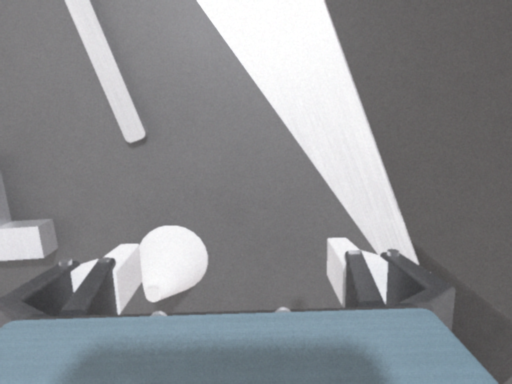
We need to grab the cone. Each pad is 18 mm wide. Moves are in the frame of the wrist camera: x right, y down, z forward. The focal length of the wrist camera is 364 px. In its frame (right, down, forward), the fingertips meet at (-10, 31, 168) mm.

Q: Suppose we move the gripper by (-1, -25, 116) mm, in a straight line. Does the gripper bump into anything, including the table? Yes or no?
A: No

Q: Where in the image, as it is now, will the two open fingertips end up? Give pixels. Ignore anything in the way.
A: (186, 202) and (296, 198)

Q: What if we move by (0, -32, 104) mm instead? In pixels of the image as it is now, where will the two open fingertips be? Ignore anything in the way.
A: (185, 192) and (300, 189)
